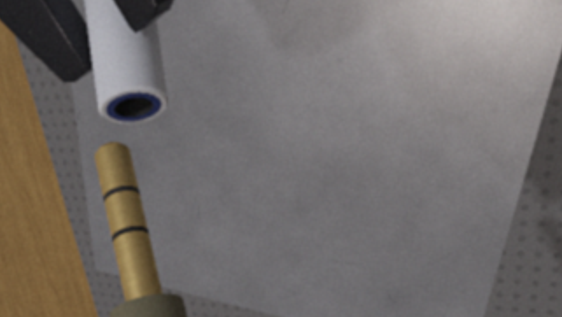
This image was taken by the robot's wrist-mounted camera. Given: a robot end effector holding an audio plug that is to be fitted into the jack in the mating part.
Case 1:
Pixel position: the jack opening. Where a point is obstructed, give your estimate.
[133, 107]
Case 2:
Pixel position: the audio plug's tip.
[111, 149]
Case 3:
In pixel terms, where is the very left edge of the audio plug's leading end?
[98, 151]
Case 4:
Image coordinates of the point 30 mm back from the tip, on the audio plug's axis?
[146, 308]
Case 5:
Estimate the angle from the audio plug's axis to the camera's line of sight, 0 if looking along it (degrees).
59°
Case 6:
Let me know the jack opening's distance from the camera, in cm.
13.0 cm
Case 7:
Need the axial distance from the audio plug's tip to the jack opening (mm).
5.0 mm
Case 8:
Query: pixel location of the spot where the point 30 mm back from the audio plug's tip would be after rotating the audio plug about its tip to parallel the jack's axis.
[133, 315]
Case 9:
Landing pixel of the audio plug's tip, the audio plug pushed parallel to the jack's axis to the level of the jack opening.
[107, 122]
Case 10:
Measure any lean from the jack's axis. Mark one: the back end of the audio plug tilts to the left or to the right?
right
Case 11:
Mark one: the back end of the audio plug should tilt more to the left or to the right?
left
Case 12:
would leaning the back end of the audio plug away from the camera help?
yes
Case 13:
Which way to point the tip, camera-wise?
Toward the camera.
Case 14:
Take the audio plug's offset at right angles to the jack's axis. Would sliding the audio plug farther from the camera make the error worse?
Yes
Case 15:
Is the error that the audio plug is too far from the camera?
Yes
